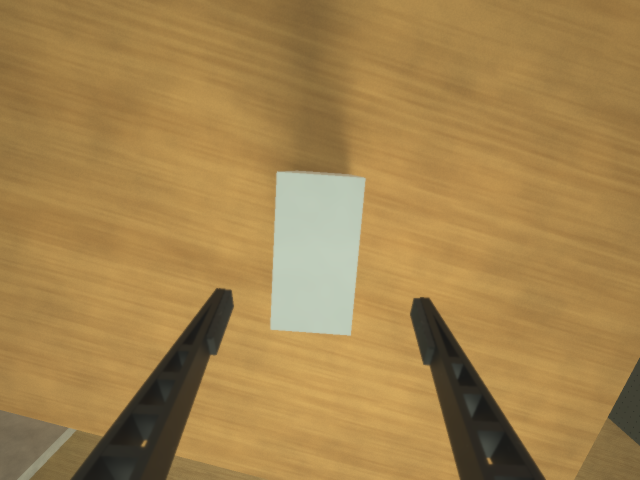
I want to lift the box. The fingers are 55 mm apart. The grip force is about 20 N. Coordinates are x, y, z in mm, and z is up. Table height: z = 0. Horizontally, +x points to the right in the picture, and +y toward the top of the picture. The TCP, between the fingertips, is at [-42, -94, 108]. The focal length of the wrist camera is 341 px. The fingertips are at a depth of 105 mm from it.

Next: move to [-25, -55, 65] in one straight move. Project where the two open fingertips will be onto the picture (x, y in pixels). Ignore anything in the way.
[299, 169] and [433, 174]

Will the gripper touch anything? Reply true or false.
true

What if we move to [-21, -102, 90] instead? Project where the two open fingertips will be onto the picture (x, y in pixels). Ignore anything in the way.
[305, 301] and [456, 308]

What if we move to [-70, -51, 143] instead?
[23, 147] and [316, 158]
